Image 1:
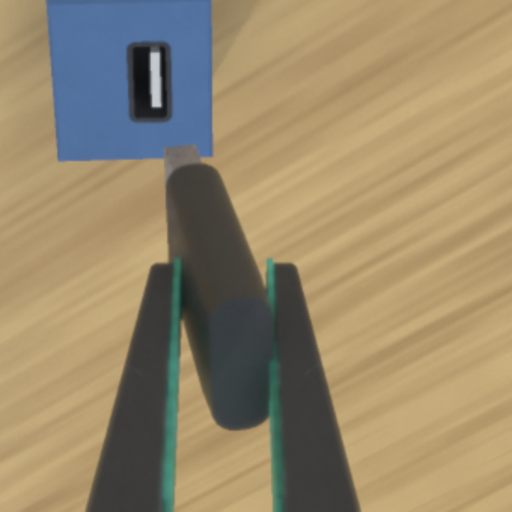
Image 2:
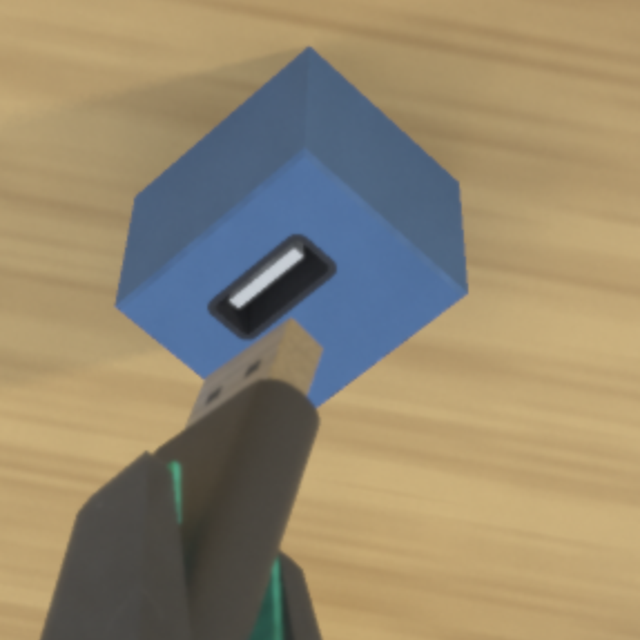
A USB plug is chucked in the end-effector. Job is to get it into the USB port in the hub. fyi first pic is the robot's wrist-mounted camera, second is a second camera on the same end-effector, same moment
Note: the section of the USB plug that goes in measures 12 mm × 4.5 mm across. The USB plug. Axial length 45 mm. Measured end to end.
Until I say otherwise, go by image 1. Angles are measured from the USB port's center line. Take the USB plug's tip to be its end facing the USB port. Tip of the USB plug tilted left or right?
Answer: Left
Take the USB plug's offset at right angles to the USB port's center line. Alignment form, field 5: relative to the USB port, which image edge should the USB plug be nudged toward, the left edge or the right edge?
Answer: Left edge
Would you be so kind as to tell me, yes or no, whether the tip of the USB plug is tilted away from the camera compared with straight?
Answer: Yes
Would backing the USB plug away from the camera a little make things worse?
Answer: Yes
